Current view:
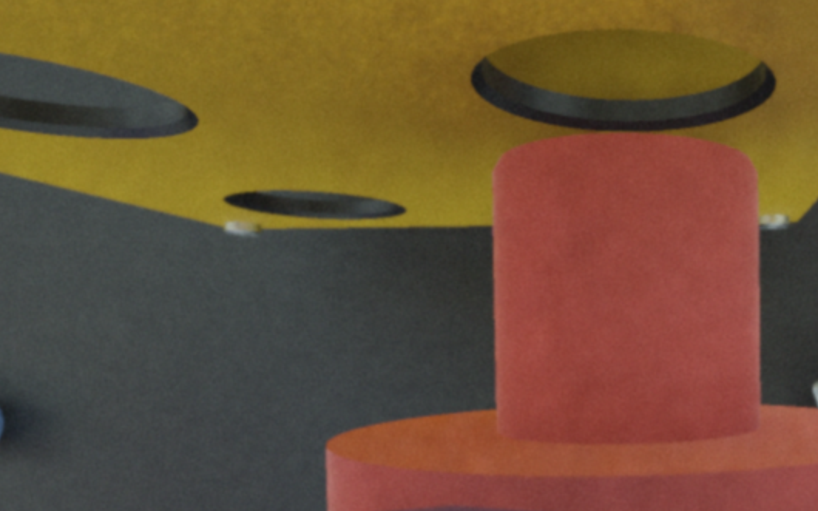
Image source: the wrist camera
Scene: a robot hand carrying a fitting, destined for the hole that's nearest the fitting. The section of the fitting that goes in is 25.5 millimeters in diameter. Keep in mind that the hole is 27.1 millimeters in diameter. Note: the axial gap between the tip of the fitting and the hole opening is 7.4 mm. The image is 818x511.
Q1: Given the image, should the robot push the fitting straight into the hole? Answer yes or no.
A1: Yes. It's lined up and straight, so slide it straight in.
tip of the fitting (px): [626, 167]
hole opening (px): [625, 90]
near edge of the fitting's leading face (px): [626, 132]
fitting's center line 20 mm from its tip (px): [629, 372]
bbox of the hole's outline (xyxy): [483, 34, 765, 129]
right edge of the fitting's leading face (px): [749, 167]
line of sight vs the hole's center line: 72°
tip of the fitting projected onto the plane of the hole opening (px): [625, 90]
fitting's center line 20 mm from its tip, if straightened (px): [629, 372]
